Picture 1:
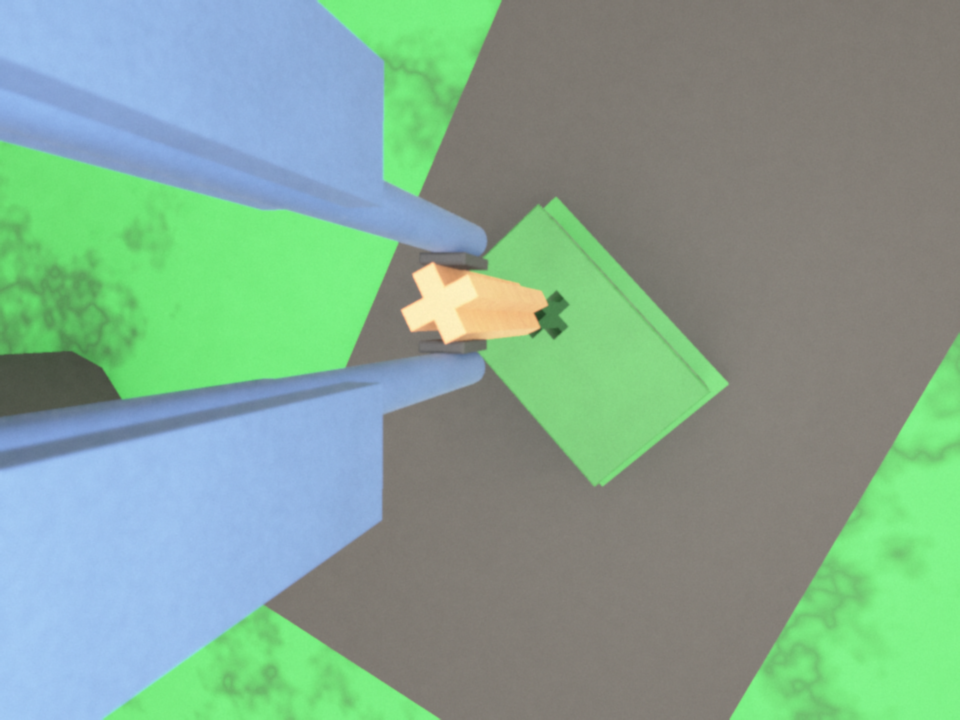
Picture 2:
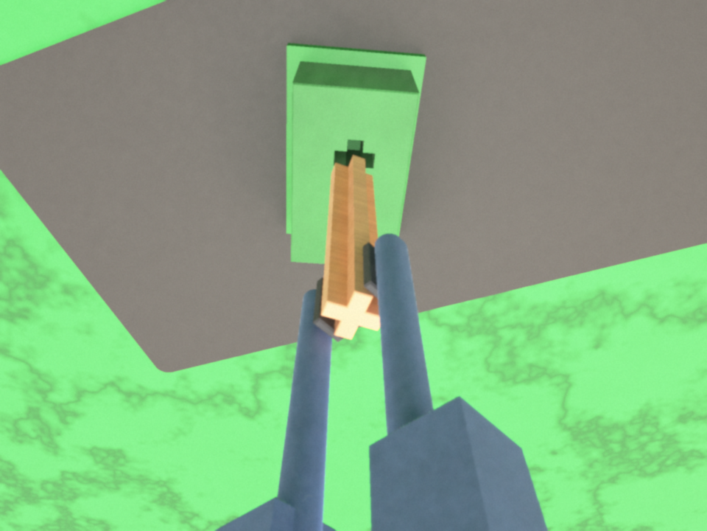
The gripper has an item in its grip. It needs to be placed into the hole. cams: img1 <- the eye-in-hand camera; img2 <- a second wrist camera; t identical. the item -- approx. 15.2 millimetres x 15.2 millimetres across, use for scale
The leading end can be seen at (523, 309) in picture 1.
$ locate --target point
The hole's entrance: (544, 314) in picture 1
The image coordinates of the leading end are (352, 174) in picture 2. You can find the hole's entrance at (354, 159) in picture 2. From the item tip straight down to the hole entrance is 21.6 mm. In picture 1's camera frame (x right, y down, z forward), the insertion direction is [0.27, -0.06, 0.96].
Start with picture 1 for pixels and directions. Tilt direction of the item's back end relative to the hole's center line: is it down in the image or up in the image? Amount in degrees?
0.0°

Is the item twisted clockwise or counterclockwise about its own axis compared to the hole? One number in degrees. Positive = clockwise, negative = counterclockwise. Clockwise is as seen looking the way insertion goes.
15.9

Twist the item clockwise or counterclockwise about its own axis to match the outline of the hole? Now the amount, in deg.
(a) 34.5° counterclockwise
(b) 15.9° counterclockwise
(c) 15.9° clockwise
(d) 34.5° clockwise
b

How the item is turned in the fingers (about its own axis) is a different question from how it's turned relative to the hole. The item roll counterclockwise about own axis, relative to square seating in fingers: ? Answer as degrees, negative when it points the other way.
27.1

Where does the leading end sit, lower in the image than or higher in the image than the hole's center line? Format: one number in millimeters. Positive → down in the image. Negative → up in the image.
-1.6

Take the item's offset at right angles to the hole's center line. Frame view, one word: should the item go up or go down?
down

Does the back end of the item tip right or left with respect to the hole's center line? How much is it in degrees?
right, 0.3°
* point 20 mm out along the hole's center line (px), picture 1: (533, 314)
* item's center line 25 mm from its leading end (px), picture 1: (505, 307)
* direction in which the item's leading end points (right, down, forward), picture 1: [0.26, -0.06, 0.96]
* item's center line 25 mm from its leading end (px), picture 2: (352, 205)
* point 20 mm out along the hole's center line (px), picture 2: (354, 180)
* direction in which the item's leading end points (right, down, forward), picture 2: [-0.01, -0.58, 0.82]
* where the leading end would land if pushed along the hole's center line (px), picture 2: (352, 152)
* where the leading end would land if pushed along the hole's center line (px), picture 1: (536, 310)
